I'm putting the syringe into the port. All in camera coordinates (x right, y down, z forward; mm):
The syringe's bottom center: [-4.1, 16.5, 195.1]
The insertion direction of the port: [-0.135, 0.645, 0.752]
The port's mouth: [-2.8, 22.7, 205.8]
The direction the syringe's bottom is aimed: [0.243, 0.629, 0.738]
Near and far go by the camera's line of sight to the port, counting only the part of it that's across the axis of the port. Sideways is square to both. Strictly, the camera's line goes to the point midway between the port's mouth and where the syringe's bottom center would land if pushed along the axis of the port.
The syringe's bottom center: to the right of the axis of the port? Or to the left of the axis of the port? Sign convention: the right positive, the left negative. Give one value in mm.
-2

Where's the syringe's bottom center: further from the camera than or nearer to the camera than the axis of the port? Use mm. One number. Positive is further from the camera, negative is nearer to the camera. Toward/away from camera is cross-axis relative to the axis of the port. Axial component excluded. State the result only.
-3

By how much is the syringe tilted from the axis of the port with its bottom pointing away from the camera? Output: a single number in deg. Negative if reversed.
3.8

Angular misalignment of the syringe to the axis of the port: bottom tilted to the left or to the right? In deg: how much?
right, 21.5°
